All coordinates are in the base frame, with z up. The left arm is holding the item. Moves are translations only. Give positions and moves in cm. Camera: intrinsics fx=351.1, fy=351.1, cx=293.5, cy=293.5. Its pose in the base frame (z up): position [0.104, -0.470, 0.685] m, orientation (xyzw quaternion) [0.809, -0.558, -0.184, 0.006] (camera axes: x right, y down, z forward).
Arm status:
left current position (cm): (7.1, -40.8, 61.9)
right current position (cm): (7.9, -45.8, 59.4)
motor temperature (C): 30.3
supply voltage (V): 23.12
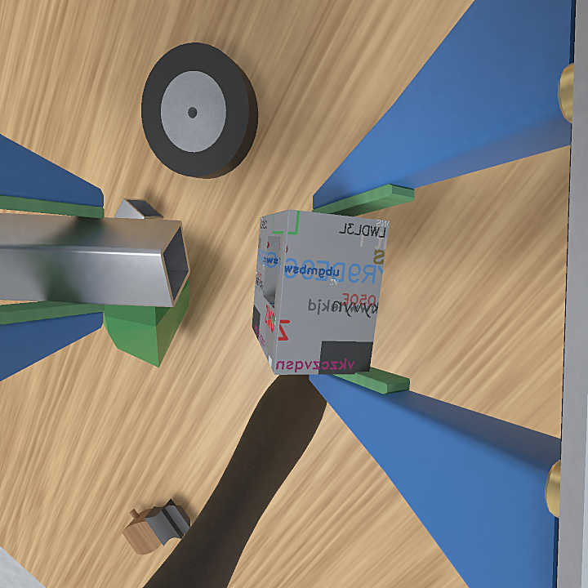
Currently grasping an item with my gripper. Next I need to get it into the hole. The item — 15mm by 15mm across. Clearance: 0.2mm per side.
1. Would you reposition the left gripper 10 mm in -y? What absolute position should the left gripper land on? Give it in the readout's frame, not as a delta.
(7.1, -41.8, 61.9)
